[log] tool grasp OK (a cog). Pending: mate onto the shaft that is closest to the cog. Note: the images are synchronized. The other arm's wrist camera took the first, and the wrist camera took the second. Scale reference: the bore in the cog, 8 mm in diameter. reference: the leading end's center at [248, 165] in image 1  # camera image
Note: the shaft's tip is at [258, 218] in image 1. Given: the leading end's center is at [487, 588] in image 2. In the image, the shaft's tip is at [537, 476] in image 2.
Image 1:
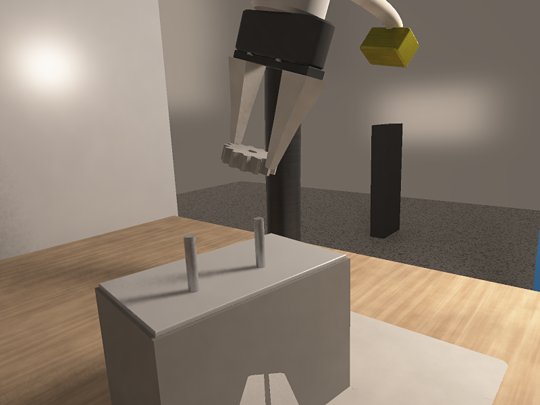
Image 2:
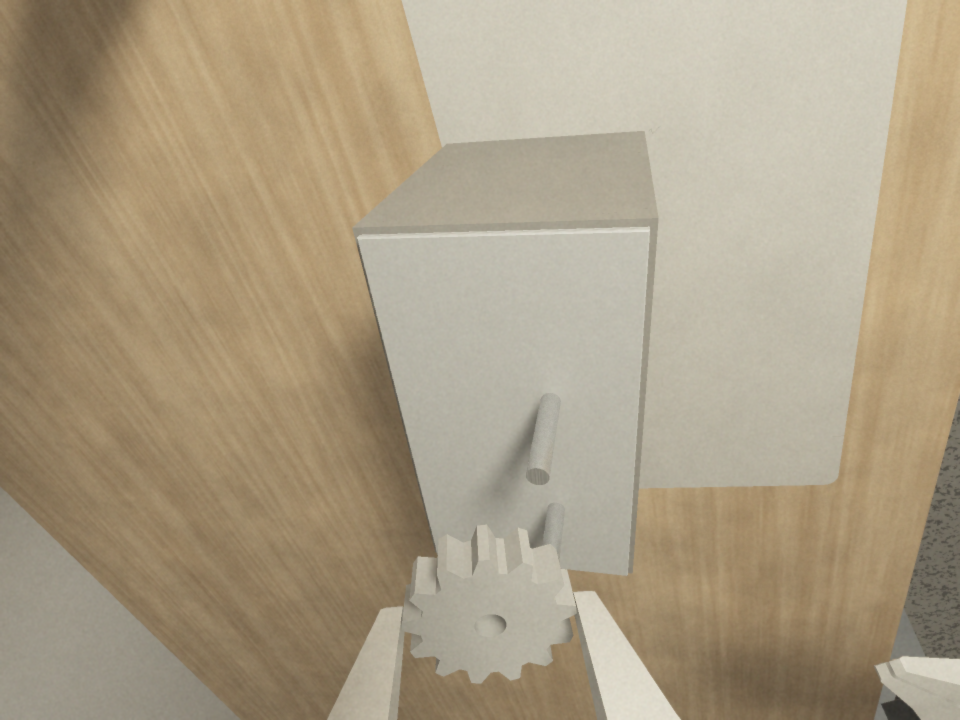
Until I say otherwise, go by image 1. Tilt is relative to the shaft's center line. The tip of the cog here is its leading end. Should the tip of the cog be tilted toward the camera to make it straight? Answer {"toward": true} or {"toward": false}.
{"toward": true}
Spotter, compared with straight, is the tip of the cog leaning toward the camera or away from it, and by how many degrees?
Away from the camera, 7°
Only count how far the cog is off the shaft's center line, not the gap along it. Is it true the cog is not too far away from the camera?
No
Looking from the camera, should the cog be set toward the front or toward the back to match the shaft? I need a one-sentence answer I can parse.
It should be set toward the front.
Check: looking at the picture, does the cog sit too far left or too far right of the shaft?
Too far left
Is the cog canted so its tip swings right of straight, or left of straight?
Left
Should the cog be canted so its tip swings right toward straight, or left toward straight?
Right
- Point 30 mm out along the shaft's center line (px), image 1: [256, 180]
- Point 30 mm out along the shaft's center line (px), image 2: [524, 555]
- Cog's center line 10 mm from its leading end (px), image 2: [490, 619]
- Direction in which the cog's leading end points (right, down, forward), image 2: [-0.06, -0.42, 0.91]
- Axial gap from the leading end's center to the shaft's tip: 41 mm
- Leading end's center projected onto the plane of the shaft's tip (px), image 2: [512, 476]
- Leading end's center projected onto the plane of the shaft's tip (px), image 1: [251, 216]
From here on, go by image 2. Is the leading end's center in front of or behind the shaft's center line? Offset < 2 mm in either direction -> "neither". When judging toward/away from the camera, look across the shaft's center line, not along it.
Behind
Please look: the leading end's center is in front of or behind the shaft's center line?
Behind
